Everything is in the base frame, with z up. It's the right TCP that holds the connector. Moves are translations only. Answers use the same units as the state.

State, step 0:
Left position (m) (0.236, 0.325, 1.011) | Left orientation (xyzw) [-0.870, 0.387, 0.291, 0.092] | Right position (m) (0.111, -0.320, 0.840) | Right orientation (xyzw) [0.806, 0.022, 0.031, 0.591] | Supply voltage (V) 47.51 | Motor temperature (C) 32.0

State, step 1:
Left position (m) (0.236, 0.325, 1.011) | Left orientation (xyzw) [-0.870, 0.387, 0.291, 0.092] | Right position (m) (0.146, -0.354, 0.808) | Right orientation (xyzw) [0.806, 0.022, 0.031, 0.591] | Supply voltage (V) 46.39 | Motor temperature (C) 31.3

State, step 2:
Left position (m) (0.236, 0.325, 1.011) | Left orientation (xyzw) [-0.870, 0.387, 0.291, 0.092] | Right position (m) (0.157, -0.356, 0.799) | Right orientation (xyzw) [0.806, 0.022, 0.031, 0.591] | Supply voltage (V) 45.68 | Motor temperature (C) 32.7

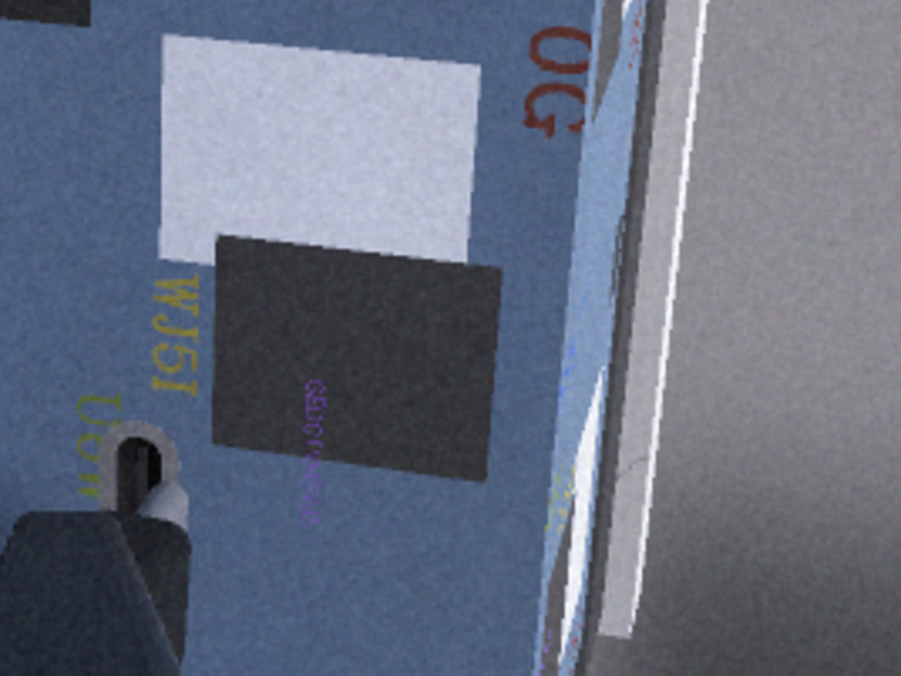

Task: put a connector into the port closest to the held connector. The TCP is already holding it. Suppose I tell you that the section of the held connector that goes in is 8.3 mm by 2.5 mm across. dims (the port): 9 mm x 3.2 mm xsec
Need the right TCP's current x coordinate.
0.157 m
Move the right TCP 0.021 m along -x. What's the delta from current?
(-0.021, 0.000, 0.000)
